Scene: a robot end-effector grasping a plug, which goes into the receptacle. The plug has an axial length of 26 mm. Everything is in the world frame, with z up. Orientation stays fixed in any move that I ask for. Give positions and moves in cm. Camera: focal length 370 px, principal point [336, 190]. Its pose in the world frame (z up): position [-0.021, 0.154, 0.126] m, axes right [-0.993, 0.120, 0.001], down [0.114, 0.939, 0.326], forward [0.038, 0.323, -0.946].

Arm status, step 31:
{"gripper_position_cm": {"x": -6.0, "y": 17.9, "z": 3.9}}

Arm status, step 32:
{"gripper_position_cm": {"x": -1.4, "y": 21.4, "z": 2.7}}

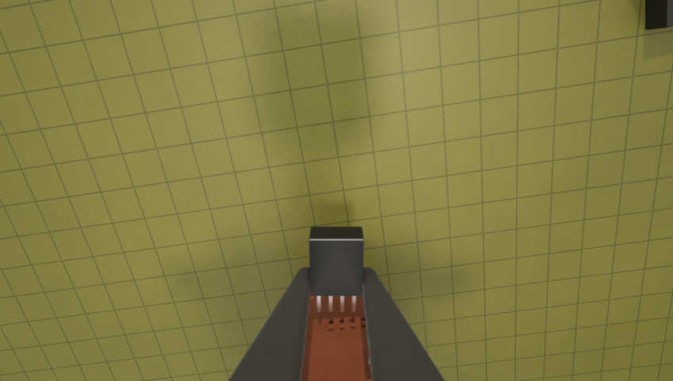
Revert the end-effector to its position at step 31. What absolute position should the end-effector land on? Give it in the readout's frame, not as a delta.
{"x": -6.0, "y": 17.9, "z": 3.9}
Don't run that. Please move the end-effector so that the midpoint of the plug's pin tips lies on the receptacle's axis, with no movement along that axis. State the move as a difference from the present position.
{"x": -0.2, "y": 0.0, "z": -0.3}
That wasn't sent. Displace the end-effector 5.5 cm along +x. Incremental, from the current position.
{"x": 5.5, "y": 0.0, "z": 0.0}
